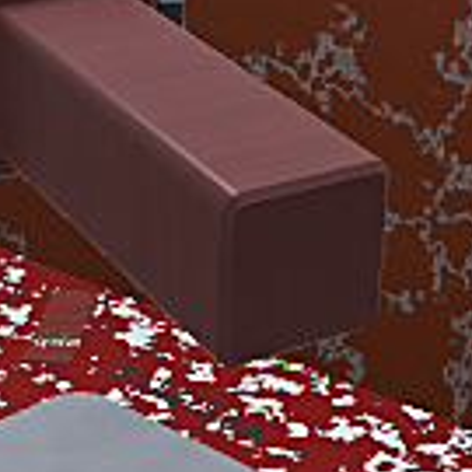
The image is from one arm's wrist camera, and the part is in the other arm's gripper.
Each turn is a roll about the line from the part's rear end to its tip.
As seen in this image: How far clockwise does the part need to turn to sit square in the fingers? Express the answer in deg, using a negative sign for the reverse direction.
+6
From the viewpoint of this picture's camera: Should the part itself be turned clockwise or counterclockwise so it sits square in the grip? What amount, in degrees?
clockwise, 6 deg
